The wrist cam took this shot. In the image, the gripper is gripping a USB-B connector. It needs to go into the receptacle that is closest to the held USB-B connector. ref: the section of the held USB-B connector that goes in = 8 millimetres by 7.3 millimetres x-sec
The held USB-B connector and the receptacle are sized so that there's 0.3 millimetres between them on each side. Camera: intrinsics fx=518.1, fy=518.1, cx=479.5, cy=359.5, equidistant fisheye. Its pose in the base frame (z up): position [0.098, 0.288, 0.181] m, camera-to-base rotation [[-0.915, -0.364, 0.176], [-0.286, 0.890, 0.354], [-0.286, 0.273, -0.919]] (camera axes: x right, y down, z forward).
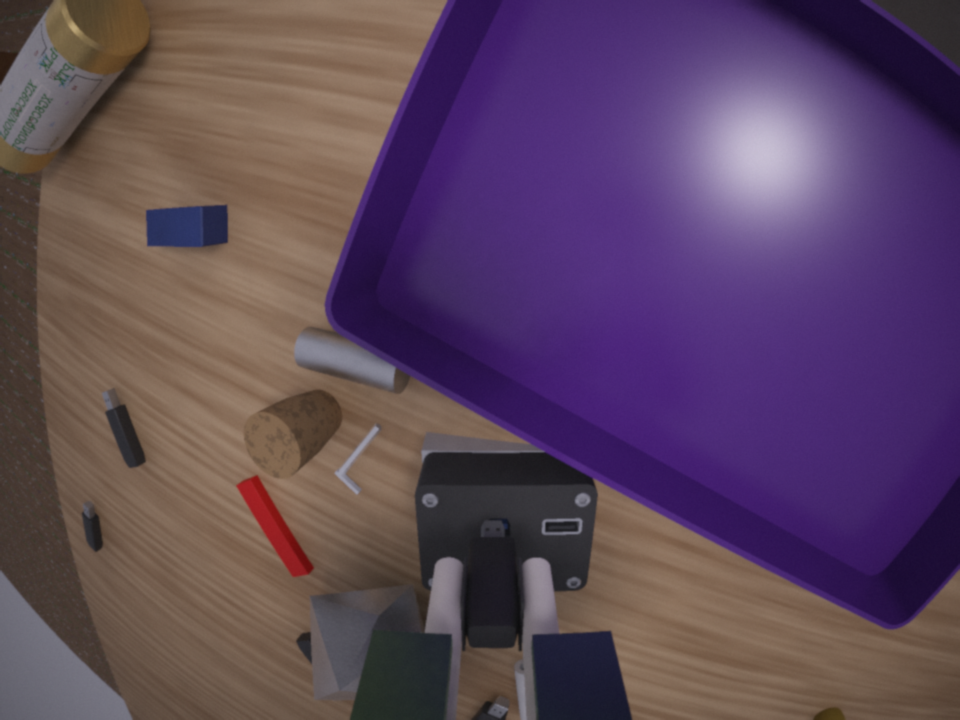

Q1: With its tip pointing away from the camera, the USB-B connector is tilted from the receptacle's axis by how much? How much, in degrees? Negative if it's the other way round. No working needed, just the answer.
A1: 0
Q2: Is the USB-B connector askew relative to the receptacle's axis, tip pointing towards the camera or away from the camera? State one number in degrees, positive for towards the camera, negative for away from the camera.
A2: 0
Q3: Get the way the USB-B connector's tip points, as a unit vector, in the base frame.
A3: [0.25, 0.08, -0.96]
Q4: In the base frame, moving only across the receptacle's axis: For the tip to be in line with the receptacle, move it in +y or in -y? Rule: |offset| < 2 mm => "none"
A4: none
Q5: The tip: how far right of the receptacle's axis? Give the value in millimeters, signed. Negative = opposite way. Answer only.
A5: -2
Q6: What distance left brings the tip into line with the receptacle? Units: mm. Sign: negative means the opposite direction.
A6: -2
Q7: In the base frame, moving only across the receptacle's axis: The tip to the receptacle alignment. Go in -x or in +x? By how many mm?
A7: 2 mm -x
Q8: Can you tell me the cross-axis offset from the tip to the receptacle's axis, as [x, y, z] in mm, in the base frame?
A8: [-2.4, 1.2, -0.5]
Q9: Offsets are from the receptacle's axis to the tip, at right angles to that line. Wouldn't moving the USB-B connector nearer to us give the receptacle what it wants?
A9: No
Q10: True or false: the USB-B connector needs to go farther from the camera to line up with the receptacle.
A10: True
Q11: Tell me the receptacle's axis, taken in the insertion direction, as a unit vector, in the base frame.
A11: [0.25, 0.08, -0.96]
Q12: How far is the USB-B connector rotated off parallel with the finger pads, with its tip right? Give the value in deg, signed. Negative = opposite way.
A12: 0
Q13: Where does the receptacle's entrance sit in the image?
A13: (498, 527)
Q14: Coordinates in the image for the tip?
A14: (492, 528)
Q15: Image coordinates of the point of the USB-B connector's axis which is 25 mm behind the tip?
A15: (492, 574)
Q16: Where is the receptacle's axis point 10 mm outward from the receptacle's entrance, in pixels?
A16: (498, 544)
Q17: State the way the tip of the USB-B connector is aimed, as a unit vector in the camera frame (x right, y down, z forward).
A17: [0.02, -0.28, 0.96]
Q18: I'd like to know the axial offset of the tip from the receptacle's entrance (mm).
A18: 3
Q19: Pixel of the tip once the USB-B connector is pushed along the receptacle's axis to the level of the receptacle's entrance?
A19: (492, 523)
